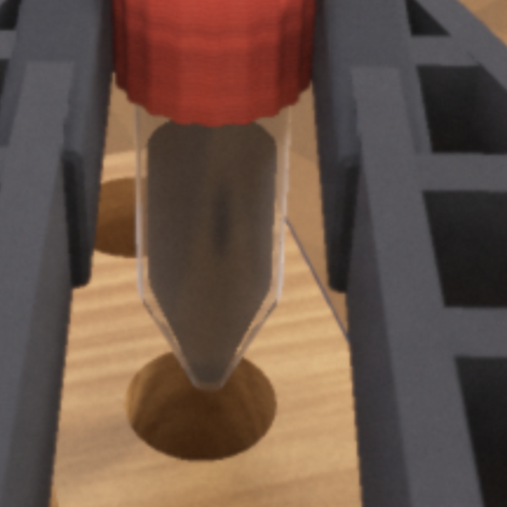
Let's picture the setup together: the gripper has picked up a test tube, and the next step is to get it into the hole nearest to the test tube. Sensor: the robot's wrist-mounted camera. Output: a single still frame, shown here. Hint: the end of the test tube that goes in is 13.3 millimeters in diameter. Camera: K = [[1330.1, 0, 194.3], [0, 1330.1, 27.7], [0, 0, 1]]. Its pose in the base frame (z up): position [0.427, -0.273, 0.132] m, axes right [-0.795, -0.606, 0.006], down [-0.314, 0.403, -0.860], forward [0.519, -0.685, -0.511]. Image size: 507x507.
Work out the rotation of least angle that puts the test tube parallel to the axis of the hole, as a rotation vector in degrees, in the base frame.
[0, 0, 0]

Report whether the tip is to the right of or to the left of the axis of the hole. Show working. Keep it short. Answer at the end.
Tip at [208, 378], hole at [200, 401]
Gap along the axis ≈ 3.5 mm
Pushed straight in, it lands at [208, 403]
Its miss has a component of 7.5 px right
Scale that way ≈ 10.16 px/mm
Offset = 7.5 / 10.16 = 0.7 mm
=> right

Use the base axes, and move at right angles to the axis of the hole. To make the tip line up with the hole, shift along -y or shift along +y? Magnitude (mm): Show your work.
Move right ≈ -0.7 mm, along [-0.81, -0.59, 0.00]
Move to the far side ≈ 0.3 mm, along [0.59, -0.81, 0.00]
y: -0.7 × -0.59 + 0.3 × -0.81 = 0.2 mm
=> +y, 0.2 mm

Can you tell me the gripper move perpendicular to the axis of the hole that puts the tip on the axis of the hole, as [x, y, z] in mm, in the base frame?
[0.8, 0.2, 0.0]

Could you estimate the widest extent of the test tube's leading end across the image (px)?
34 px

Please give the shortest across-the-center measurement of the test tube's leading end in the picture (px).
25 px

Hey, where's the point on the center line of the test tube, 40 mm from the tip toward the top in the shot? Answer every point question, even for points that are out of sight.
[213, 23]

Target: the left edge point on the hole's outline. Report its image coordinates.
[124, 400]

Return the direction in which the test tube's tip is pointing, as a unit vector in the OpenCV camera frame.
[0.00, 0.86, 0.51]

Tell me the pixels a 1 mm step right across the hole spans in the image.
10.1

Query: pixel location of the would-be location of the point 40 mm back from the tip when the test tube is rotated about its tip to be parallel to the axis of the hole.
[214, 23]

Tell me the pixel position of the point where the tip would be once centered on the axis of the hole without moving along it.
[201, 375]
